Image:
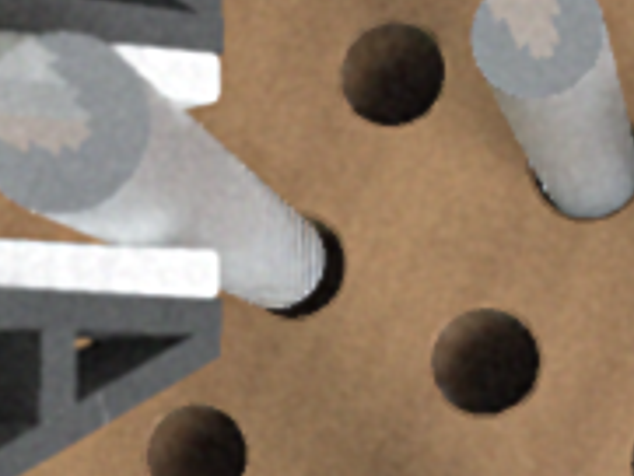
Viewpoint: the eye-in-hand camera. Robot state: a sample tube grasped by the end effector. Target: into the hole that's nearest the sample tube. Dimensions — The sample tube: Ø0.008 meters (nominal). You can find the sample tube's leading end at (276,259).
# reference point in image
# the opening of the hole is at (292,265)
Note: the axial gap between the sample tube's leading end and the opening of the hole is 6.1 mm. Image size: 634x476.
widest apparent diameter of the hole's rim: 105 px
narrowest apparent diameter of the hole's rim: 100 px
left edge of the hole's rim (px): (242,267)
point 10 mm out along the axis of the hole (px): (266,248)
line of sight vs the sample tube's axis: 8°
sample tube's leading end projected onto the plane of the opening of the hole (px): (291,269)
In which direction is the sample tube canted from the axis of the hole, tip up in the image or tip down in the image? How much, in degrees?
up, 4°
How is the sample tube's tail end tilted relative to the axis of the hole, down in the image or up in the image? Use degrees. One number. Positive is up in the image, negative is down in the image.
-4
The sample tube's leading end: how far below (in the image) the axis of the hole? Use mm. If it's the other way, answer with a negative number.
0.4
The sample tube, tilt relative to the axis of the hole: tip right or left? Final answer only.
left
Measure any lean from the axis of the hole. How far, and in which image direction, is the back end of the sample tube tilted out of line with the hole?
6° to the right
